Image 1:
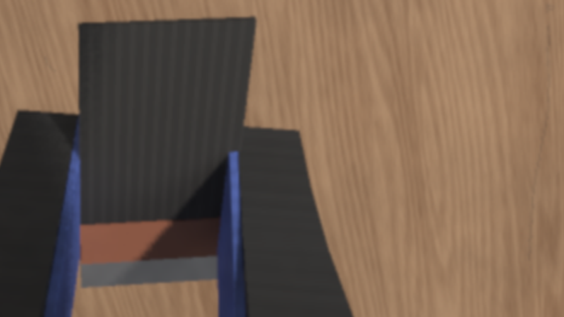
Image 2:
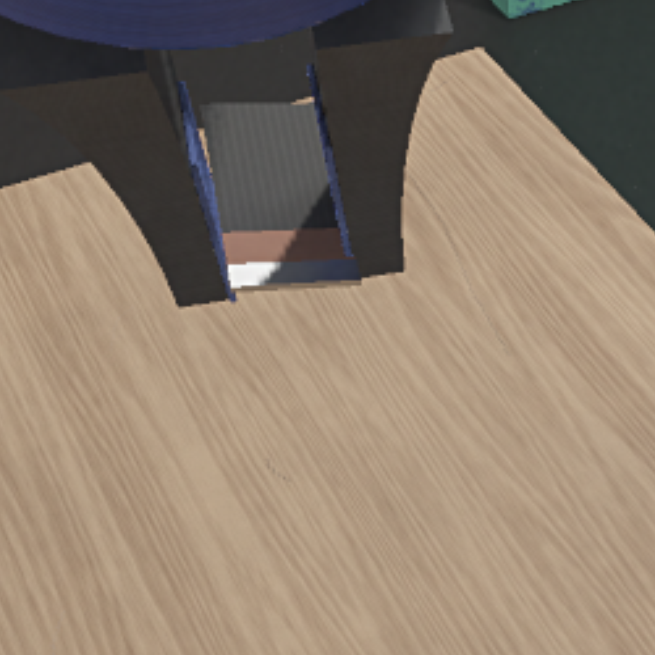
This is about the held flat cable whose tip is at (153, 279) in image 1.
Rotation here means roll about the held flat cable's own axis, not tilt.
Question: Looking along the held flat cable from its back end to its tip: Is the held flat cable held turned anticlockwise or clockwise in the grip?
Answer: anticlockwise
